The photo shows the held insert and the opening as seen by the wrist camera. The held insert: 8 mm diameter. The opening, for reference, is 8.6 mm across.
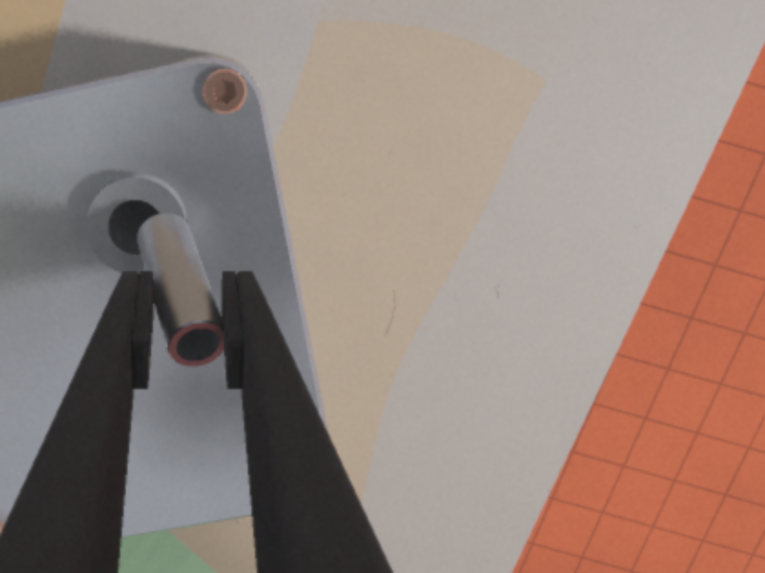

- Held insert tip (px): (163, 235)
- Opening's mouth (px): (135, 227)
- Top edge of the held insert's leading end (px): (165, 213)
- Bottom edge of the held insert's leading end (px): (162, 257)
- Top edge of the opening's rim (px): (135, 199)
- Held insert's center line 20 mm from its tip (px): (190, 322)
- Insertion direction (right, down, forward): [0.05, -0.27, 0.96]
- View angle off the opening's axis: 13°
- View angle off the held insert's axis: 37°
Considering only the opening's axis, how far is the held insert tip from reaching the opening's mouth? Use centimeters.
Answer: Unclear when looking along the axis: about 0 to 0.9 cm. A side view would settle it.
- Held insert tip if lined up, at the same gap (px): (132, 233)
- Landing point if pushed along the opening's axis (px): (166, 229)
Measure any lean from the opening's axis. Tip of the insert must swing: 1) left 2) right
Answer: 2
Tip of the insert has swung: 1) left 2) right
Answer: 1
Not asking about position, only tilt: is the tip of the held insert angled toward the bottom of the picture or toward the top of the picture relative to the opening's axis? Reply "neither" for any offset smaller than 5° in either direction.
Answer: Up
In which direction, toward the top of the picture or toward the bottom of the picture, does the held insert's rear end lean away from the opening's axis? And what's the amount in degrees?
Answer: Down, 23°
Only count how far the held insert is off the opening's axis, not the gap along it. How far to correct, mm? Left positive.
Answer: 5 mm
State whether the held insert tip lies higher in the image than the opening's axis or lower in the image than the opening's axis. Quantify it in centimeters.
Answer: 0.0 cm
